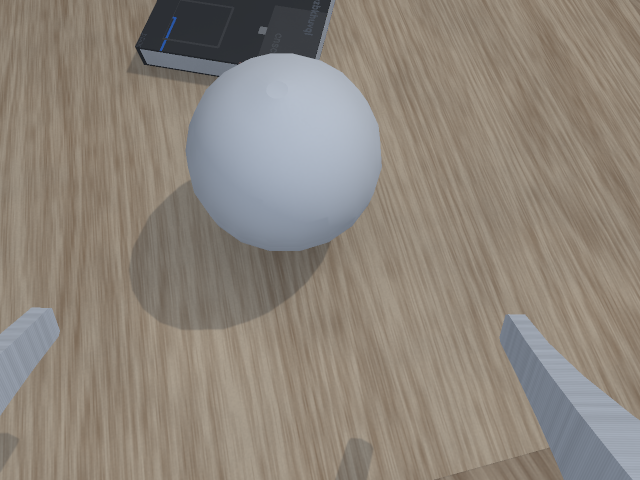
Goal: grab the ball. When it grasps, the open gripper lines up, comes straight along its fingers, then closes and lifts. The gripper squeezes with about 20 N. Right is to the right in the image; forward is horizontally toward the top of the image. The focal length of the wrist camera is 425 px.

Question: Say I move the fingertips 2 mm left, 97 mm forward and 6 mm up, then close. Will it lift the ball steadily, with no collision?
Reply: No.

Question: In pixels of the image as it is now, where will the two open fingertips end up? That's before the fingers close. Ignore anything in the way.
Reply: (110, 12) and (455, 16)
